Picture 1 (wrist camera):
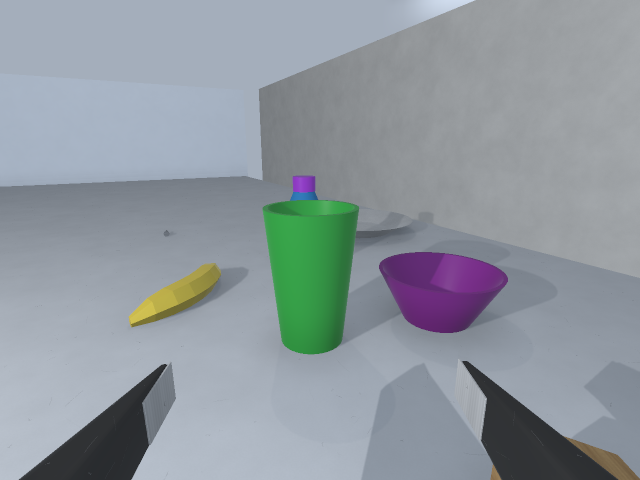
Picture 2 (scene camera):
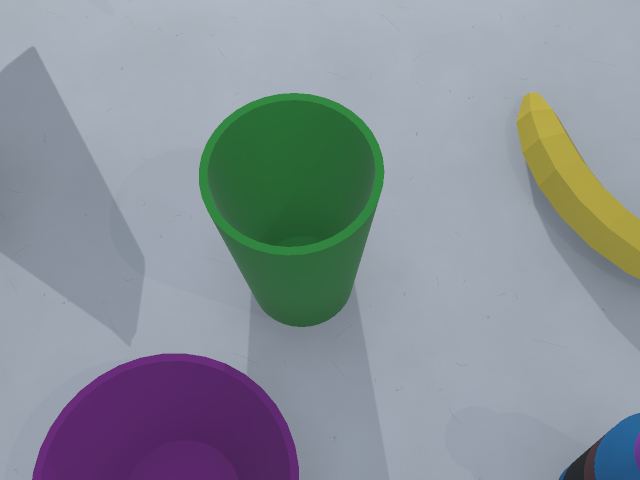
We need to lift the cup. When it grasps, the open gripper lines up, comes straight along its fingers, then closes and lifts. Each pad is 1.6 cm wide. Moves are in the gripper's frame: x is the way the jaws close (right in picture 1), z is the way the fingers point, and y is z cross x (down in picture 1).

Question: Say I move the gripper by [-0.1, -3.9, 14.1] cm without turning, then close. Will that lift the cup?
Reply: Yes
